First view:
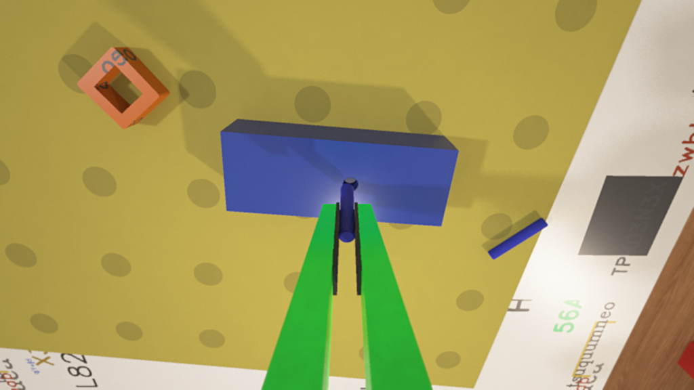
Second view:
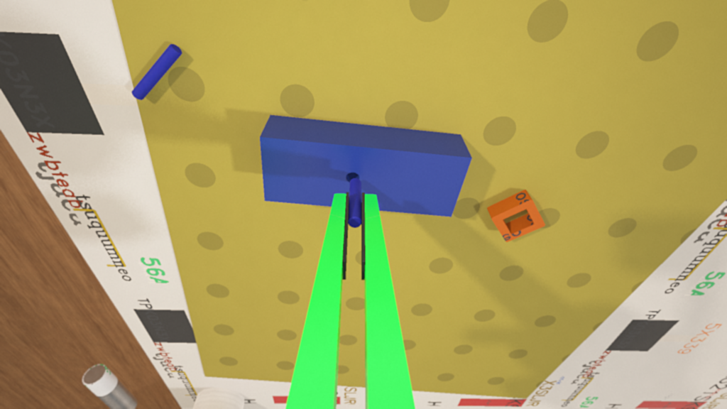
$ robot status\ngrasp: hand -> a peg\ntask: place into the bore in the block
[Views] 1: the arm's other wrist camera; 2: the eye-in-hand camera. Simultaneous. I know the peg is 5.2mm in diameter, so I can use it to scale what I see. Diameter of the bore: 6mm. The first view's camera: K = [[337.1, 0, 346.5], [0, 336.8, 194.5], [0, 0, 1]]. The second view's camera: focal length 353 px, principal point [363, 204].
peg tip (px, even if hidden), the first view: [347, 188]
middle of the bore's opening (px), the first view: [350, 184]
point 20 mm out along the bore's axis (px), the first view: [350, 206]
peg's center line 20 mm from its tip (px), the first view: [347, 216]
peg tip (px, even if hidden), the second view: [355, 182]
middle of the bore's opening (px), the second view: [352, 178]
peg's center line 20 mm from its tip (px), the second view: [355, 206]
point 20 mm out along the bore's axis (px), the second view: [351, 205]
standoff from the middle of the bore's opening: 3.8 mm
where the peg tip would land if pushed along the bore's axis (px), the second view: [355, 178]
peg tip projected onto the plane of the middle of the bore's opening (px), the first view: [347, 184]

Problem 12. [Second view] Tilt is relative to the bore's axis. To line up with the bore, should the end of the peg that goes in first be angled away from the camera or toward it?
toward

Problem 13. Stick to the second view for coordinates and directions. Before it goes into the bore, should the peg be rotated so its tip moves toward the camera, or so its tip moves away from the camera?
It should be rotated so its tip moves toward the camera.

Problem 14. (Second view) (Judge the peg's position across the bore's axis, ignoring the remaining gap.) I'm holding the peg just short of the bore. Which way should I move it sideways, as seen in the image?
Left.

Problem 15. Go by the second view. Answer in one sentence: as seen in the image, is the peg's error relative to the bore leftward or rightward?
Its error is rightward.

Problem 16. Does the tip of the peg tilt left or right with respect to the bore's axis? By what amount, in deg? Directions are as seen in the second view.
0°

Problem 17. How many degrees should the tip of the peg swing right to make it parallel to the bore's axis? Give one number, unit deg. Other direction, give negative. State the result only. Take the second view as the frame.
0

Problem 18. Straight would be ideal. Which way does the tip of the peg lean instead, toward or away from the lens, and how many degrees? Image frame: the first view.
Toward the lens, 6°

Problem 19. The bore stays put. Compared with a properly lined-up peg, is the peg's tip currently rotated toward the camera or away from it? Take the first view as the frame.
The tip is rotated 6° toward the camera.

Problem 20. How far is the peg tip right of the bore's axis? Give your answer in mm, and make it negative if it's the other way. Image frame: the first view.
-1.3

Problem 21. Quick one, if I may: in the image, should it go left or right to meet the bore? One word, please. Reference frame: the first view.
right
